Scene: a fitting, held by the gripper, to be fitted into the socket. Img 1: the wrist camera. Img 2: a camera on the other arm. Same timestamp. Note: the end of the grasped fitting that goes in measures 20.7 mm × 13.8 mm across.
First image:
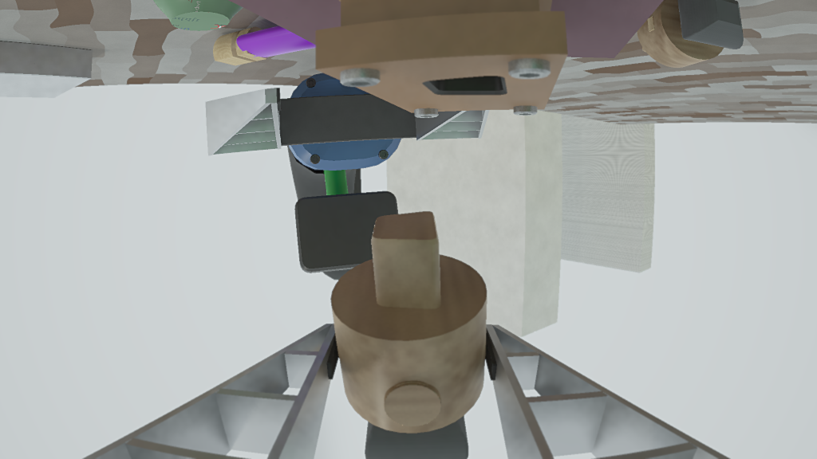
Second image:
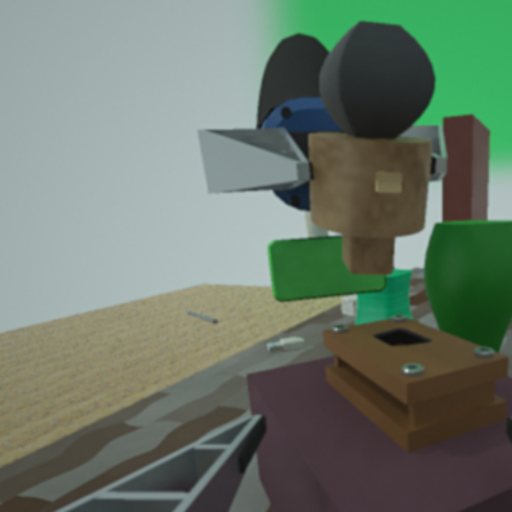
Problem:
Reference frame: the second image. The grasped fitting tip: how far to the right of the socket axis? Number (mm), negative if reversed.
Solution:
-11.0
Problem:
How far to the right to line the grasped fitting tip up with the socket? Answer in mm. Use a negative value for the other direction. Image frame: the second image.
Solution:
+11.0
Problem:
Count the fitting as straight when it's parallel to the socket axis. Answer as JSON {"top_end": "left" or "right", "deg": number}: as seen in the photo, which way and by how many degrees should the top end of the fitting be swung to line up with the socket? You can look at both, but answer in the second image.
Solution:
{"top_end": "left", "deg": 5}
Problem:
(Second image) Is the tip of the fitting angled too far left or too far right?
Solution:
Too far left
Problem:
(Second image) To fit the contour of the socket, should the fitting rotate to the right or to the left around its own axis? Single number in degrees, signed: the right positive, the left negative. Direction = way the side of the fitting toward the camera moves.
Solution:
+14
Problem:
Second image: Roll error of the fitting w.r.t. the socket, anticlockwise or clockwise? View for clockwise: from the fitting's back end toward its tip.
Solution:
Clockwise
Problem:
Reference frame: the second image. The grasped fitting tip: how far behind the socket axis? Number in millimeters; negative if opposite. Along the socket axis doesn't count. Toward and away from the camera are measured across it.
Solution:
-10.2
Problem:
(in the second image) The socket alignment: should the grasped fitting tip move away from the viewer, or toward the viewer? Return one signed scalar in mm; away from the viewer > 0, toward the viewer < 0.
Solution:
+10.2
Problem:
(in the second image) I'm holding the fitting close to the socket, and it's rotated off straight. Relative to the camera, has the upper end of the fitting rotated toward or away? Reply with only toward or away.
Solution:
toward
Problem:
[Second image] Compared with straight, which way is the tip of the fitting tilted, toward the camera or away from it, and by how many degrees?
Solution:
Away from the camera, 10°
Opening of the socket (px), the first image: (467, 87)
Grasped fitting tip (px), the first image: (404, 225)
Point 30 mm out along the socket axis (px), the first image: (469, 235)
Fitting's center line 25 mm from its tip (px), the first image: (410, 324)
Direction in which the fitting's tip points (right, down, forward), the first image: [-0.05, -0.94, -0.33]
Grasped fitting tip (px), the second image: (366, 265)
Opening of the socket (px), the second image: (399, 337)
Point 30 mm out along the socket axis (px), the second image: (397, 256)
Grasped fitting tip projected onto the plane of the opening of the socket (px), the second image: (369, 347)
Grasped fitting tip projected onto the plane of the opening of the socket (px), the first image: (401, 93)
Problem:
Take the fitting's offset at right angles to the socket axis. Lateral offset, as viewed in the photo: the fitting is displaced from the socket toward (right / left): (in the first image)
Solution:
Left
